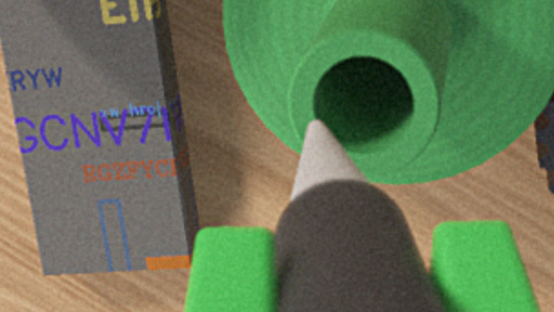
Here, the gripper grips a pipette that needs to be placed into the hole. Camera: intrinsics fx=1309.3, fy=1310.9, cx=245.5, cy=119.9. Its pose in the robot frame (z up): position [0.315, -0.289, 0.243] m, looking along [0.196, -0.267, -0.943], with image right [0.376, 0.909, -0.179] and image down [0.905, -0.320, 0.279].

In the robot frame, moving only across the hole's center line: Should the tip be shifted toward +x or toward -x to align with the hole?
+x
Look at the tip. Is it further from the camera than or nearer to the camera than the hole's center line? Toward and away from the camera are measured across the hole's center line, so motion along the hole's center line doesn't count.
Further
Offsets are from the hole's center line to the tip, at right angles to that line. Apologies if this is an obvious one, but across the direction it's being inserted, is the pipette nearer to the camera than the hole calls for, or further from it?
further
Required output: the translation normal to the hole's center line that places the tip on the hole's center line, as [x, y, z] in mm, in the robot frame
[1.5, 4.5, 0.0]
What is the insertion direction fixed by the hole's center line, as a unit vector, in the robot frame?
[0.00, 0.00, -1.00]
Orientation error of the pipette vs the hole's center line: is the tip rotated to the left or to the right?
Left
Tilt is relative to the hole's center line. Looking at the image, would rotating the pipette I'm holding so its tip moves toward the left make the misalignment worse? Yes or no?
Yes
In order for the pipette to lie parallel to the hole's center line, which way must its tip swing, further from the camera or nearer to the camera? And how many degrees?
Nearer, 8°
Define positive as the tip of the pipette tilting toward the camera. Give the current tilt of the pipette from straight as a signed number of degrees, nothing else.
-8
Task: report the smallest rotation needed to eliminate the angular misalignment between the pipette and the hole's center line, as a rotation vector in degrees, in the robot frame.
[11, 1, 0]
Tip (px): (316, 128)
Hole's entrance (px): (363, 105)
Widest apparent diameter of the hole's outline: 103 px
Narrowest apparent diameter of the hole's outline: 98 px
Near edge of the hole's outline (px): (381, 59)
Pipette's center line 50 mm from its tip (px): (343, 250)
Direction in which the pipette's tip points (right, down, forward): [0.01, -0.20, 0.98]
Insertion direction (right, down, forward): [0.18, -0.28, 0.94]
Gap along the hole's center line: 10 mm
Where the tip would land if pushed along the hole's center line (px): (326, 105)
